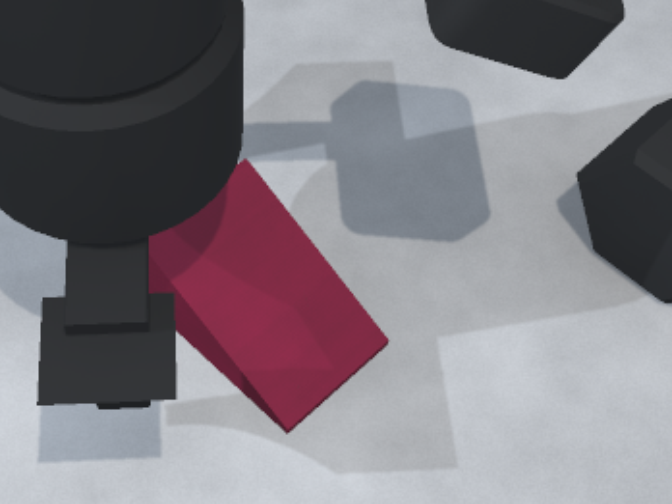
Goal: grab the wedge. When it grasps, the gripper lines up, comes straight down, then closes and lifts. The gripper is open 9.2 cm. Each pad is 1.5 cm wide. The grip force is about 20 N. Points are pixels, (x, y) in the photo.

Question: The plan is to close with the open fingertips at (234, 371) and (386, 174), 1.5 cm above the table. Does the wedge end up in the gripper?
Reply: Yes
